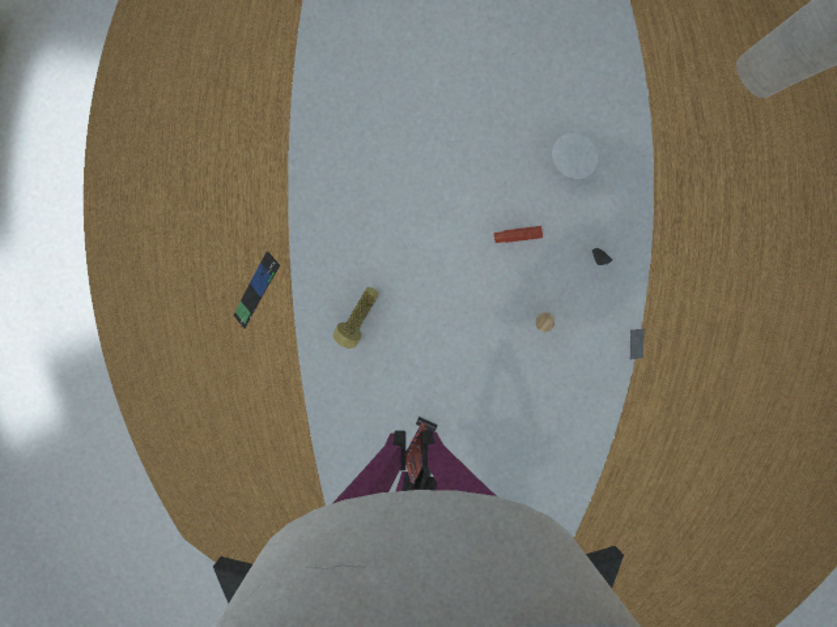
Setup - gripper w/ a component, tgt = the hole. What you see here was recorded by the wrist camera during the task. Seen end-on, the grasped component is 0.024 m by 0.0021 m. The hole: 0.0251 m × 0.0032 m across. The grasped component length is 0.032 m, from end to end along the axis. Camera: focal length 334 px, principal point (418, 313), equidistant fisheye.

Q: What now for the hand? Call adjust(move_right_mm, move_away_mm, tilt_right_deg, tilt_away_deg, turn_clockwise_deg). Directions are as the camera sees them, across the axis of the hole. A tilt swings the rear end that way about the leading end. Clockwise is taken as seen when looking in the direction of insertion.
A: adjust(0.6, 2.0, 4, -2, -9)

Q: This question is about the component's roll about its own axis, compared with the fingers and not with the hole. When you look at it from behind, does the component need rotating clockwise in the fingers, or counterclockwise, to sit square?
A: counterclockwise
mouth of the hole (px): (421, 471)
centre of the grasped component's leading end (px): (420, 467)
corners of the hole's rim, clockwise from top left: (423, 454), (427, 455), (419, 488), (414, 487)
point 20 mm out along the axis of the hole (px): (420, 455)
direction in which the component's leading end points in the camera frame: [0.09, 0.83, 0.55]
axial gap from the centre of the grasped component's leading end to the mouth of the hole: 9.0 mm
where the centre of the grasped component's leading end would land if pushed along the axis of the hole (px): (420, 473)
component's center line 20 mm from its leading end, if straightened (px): (419, 451)
